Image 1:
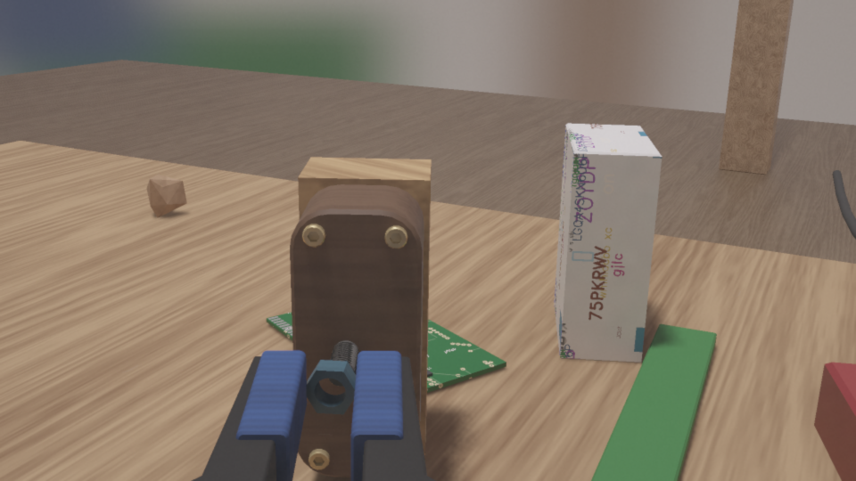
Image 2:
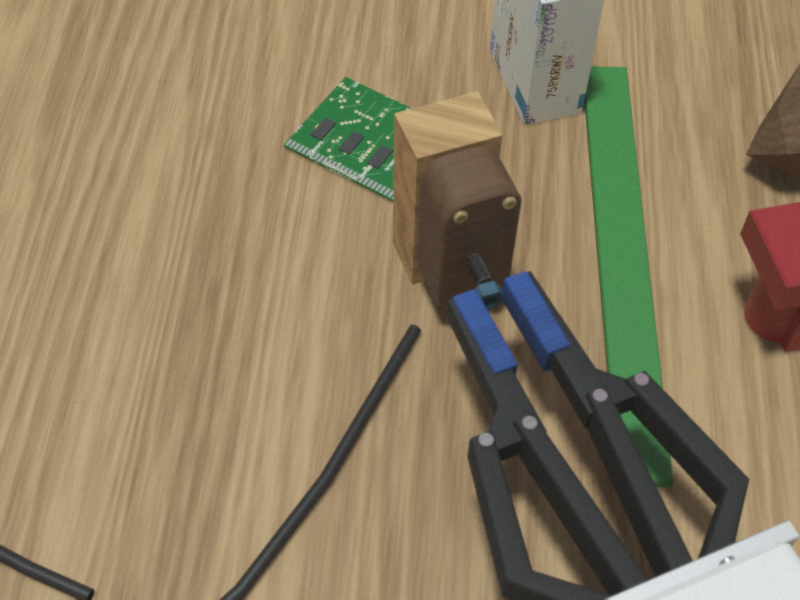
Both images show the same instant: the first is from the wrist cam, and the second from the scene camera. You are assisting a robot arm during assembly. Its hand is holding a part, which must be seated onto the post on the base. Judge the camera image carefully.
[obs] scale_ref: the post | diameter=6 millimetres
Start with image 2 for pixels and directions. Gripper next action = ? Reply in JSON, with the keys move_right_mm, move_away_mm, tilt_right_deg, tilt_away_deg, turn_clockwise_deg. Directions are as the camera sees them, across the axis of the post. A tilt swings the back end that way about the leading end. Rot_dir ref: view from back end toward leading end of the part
{"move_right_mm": 1.1, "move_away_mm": 0.1, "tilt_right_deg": 3, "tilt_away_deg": 1, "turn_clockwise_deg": 0}
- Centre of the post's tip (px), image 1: [340, 374]
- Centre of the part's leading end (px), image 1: [334, 381]
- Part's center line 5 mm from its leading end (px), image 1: [330, 392]
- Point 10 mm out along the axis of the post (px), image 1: [335, 397]
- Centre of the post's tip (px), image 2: [484, 283]
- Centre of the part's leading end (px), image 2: [484, 290]
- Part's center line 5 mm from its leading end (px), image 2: [489, 301]
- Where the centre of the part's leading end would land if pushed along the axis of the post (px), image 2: [482, 284]
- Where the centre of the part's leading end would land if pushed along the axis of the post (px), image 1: [335, 375]
